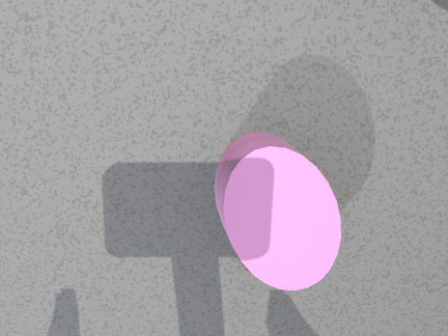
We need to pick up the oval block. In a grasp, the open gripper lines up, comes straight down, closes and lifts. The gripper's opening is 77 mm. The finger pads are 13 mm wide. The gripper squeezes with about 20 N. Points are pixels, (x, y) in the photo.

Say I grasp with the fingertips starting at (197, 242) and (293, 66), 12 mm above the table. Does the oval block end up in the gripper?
No
